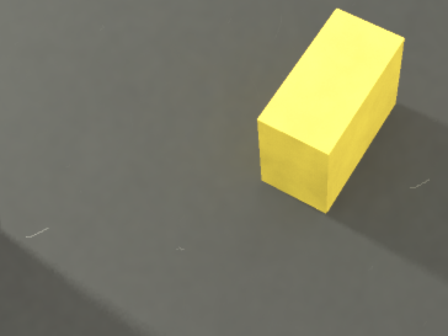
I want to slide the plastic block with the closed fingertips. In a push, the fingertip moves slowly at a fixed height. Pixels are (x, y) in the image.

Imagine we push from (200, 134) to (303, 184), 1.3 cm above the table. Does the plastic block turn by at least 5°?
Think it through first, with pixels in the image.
In the image, it goes mostly right.
The center of mass is at (331, 110). Projected to the push's height, it's at (330, 129).
The push's line passes below the center of mass.
Pushing right, below the center of mass, turns it counterclockwise.
Answer: Yes
